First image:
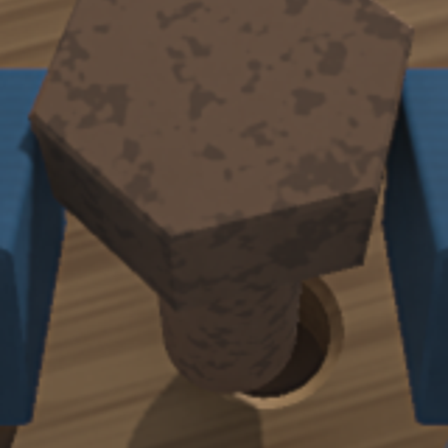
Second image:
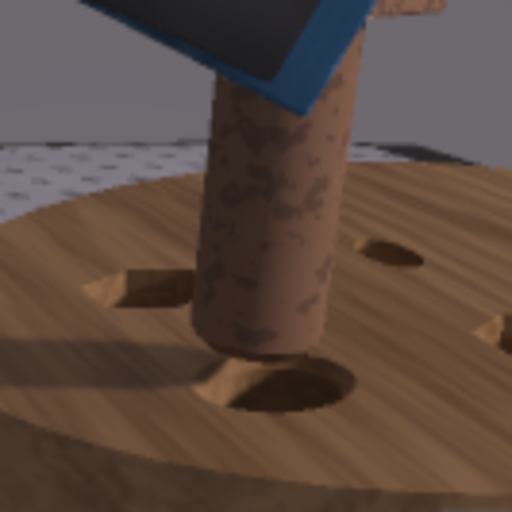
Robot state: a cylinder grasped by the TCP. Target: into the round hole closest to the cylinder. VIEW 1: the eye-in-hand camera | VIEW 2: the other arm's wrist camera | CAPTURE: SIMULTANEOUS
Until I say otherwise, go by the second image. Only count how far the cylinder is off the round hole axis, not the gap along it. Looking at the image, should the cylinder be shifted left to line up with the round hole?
No

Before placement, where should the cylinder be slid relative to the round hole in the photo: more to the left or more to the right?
It should be slid more to the right.

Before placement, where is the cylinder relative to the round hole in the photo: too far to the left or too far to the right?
It's too far to the left.

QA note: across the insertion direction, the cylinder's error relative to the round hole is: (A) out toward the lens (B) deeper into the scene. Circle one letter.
B

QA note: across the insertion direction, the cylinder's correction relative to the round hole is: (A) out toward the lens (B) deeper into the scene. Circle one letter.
A

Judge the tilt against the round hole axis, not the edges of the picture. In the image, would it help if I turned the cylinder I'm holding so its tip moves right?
Yes

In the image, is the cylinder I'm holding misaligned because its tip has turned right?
No

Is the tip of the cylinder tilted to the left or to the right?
The tip is tilted to the left.
